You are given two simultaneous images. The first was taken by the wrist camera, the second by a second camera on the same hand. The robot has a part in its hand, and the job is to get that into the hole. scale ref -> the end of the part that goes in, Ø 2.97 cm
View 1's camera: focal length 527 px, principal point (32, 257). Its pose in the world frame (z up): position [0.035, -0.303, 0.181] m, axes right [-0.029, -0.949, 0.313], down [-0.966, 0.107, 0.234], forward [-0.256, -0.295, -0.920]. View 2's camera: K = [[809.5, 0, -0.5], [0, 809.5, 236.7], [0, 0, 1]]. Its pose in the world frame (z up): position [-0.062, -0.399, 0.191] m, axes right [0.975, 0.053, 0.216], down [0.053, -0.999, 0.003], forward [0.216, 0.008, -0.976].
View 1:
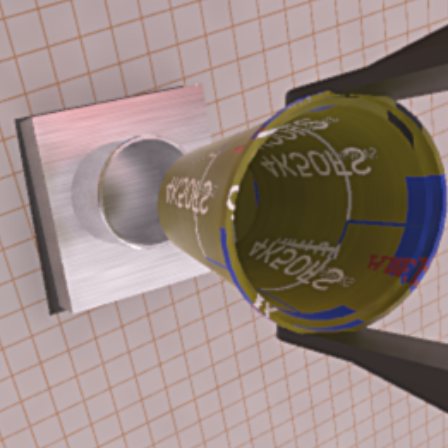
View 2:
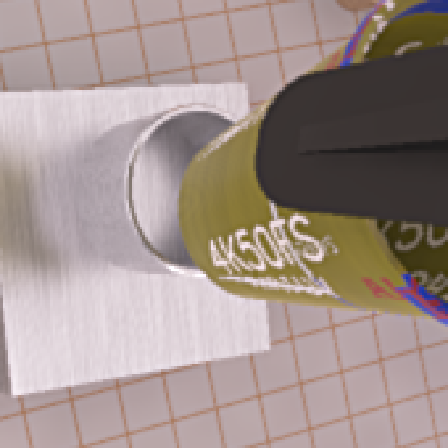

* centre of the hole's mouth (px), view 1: (150, 192)
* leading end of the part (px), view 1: (209, 202)
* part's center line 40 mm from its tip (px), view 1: (309, 213)
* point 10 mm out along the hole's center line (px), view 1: (168, 192)
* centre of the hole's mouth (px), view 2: (202, 190)
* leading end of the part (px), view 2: (252, 215)
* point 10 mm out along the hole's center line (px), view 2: (232, 186)
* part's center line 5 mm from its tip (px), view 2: (270, 210)
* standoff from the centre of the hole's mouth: 2.05 cm
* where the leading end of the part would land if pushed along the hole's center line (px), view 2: (186, 219)
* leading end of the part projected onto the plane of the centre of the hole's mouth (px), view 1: (168, 201)
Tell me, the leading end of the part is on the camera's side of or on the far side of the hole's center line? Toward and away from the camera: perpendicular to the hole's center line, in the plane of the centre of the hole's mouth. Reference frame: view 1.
far side
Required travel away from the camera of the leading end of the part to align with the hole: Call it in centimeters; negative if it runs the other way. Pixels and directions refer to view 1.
-0.63
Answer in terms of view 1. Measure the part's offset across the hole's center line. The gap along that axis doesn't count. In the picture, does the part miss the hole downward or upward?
It misses downward in the picture.
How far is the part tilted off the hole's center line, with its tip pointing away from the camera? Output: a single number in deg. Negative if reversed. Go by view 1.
7
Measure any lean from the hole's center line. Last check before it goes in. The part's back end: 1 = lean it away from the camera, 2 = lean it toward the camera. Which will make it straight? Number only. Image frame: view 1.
1
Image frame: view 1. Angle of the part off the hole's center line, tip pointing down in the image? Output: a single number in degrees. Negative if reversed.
-3
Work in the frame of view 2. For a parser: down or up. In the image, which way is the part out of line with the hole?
down
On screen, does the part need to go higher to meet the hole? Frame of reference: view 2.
Yes
